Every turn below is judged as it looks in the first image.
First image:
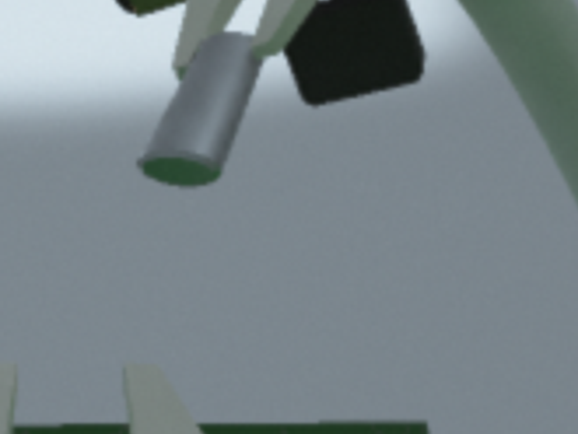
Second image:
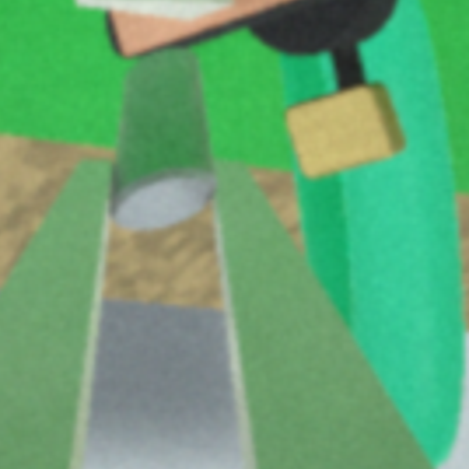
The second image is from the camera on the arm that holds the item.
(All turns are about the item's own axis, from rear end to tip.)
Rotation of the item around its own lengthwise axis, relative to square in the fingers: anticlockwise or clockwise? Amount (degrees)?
clockwise, 19°
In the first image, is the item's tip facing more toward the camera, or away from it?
toward
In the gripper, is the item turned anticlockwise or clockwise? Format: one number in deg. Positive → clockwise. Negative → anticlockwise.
19
